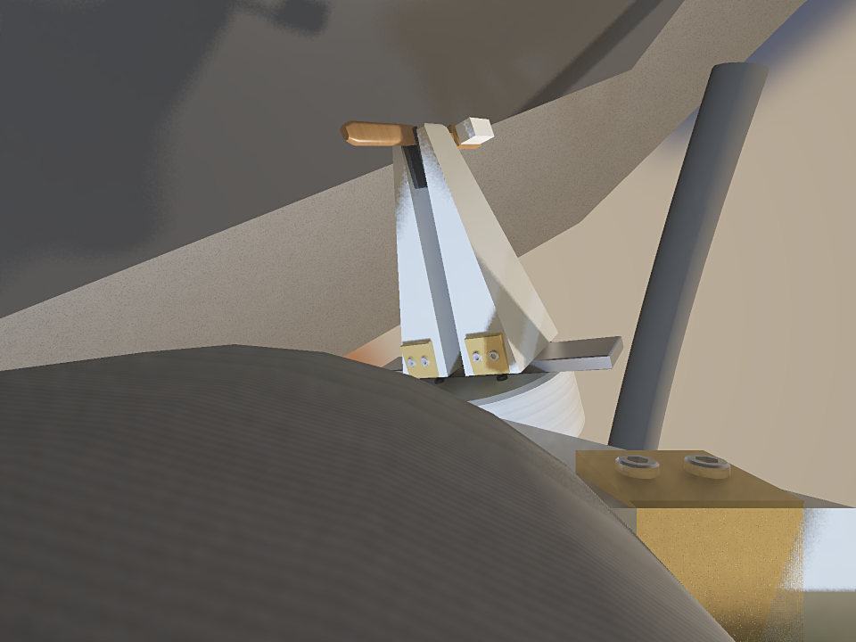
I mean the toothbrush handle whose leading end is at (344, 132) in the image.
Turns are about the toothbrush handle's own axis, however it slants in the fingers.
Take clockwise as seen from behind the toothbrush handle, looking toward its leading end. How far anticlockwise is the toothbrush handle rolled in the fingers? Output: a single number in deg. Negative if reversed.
-5
